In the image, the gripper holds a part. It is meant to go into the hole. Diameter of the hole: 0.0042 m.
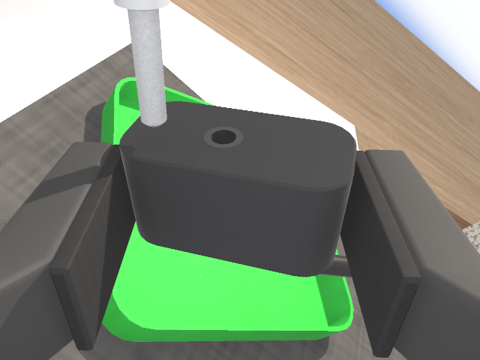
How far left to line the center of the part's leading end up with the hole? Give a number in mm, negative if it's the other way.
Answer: -11

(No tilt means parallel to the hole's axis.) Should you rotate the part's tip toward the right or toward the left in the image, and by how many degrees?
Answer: Toward the right, 3°

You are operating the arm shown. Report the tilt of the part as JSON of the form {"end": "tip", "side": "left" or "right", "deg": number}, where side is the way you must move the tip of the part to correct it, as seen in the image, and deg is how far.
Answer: {"end": "tip", "side": "right", "deg": 3}
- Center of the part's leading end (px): (154, 122)
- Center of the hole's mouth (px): (223, 137)
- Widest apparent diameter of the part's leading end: 18 px
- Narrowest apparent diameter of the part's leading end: 9 px
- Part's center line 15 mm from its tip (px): (144, 25)
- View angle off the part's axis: 59 deg
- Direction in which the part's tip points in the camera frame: [-0.05, 0.77, 0.63]
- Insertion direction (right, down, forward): [0.00, 0.77, 0.64]
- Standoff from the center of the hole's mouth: 3 mm
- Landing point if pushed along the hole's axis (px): (156, 139)
